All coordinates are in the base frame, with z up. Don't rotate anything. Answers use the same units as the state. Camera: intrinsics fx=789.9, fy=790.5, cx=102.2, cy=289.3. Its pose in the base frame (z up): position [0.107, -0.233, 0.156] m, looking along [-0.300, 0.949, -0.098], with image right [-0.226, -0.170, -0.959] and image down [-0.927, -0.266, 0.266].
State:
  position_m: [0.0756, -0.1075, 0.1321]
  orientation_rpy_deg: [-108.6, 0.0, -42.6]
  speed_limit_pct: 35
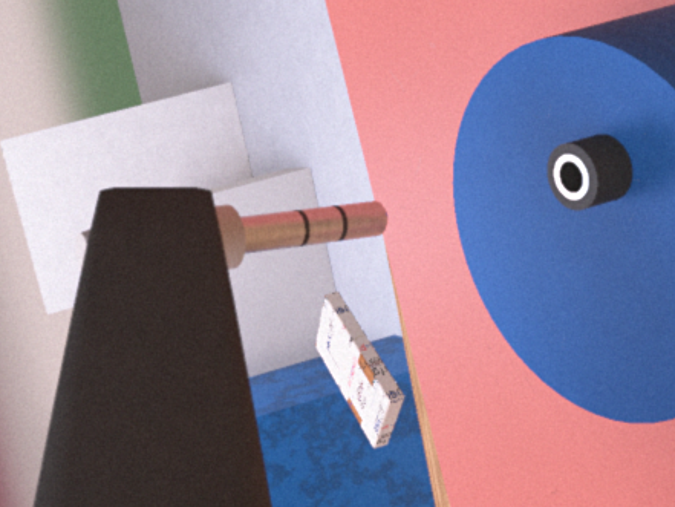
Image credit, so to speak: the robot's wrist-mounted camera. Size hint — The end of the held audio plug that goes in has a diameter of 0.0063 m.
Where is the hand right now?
[0.0756, -0.1075, 0.1321]
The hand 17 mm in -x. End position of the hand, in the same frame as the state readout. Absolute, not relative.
[0.0586, -0.1075, 0.1321]
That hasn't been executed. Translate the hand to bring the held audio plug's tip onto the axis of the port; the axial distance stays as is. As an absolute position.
[0.0721, -0.1041, 0.1321]
